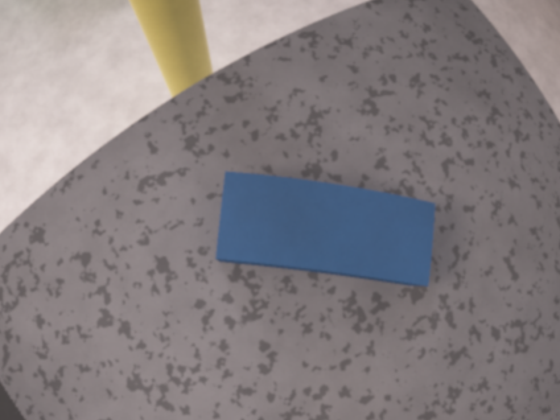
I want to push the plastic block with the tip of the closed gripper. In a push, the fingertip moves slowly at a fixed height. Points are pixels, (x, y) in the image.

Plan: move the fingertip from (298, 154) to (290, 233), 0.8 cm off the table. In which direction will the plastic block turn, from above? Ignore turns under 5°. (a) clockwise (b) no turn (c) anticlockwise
c
